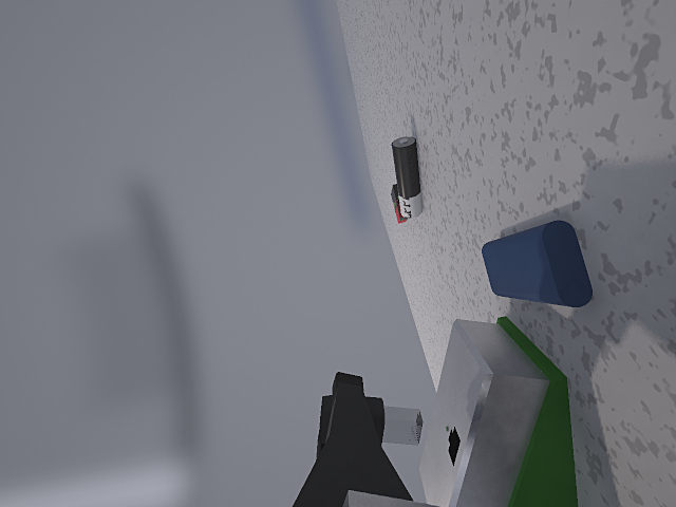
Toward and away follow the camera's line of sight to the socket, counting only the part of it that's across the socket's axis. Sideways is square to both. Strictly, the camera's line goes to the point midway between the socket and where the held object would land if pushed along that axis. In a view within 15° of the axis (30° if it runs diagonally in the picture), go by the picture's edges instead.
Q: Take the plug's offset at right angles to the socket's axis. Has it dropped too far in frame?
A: No

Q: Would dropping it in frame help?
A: Yes

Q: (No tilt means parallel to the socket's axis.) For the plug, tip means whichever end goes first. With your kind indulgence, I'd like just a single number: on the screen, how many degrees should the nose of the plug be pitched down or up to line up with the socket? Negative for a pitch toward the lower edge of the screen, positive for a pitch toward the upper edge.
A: -2°

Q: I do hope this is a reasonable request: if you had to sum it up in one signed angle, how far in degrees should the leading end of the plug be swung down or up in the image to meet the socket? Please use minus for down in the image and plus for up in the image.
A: -2°
